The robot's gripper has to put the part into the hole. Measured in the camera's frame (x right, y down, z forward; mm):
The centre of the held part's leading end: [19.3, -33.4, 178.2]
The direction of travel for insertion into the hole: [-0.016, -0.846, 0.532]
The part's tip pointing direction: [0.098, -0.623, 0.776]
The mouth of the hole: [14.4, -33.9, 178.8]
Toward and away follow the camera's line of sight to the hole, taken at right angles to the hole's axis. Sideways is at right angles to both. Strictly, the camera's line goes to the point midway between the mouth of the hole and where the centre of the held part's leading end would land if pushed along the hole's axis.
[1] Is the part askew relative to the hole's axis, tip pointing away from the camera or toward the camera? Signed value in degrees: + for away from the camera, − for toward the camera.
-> +20

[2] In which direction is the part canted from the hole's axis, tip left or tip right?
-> right

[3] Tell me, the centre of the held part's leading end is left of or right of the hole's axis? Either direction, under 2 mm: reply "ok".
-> right
